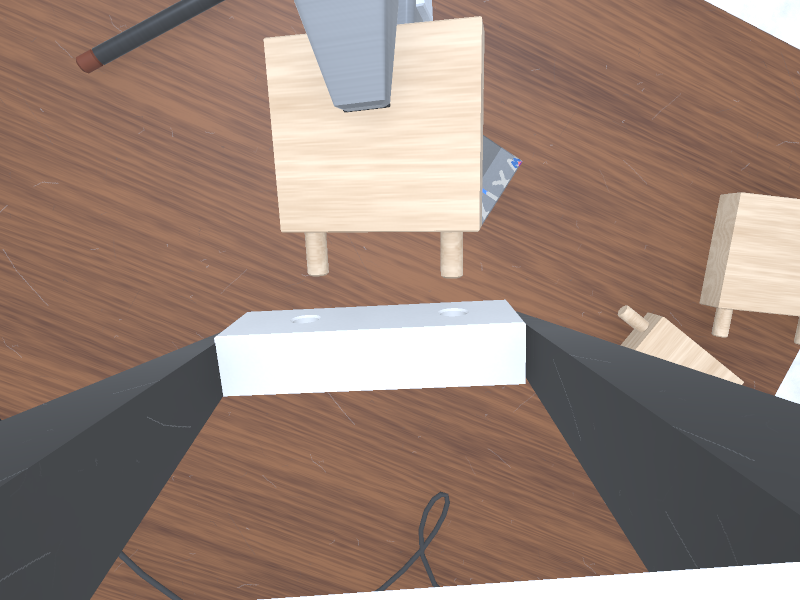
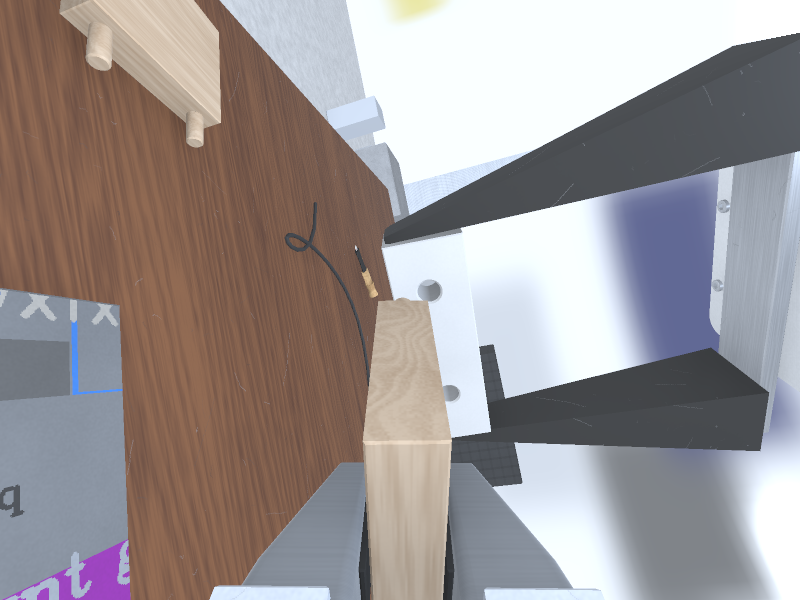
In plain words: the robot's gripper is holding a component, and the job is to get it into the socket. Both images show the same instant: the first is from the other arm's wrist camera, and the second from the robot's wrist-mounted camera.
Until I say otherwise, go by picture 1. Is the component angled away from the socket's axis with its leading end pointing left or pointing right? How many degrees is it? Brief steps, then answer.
Leading end at (383, 275)
30 mm back along its center line: (379, 178)
If it were straight, that would be at (376, 179)
The difference has a component of 2.5 px right
At about 3.28 px/mm, that's 2.5 / 3.28 = 0.8 mm
Its back end leans asin(0.8 / 30) = 2° that way, so its leading end points left
Answer: 2 deg left
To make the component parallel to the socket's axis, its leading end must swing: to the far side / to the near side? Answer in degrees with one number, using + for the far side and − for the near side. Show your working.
If it were straight, the component would be seen about 80° from end-on
It's seen about 79° from end-on
Its back end leans 80 - 79 = 1° to the near side, so its leading end points to the far side
Answer: -1
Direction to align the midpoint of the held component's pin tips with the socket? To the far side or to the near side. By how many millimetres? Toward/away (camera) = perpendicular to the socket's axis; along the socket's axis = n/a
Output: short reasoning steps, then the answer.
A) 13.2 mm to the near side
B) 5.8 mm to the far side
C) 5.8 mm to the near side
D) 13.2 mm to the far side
Picture 1: leading end at (383, 275), socket at (379, 315)
Picture 2: leading end at (402, 365), socket at (439, 346)
Let g be the gap along the axis, d the offset away from picture 1's camera, and s the offset to the right in picture 1
s ≈ 2.0 mm
In picture 1 it looks 12.6 mm out along the axis: 0.97 g + 0.26 d = 12.6
In picture 2 it looks -13.3 mm across the axis (right is positive): -0.99 d - 0.1 s = -13.3
Solving: g = 9.4 mm, d = 13.2 mm
Answer: A
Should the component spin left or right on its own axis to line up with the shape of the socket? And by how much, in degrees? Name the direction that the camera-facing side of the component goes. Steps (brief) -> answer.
Across its leading end, its midline runs from (309, 274) to (462, 276)
Matched to the socket, that would run from (304, 277) to (462, 273)
So it's rolled about 11° left
Answer: 11 deg right
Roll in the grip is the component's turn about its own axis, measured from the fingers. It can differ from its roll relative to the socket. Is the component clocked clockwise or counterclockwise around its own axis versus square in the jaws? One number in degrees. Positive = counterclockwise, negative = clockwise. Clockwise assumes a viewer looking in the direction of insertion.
0
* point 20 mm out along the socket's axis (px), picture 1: (374, 248)
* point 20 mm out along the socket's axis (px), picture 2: (444, 379)
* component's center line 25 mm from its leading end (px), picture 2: (403, 412)
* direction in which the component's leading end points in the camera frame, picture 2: [0.00, -0.40, 0.92]
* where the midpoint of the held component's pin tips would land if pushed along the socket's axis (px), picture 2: (402, 350)
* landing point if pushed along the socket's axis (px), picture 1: (384, 304)
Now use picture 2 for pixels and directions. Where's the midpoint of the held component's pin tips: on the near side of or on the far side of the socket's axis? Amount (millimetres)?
0.5 mm to the far side
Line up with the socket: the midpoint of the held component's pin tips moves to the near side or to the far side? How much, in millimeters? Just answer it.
0.5 mm to the near side
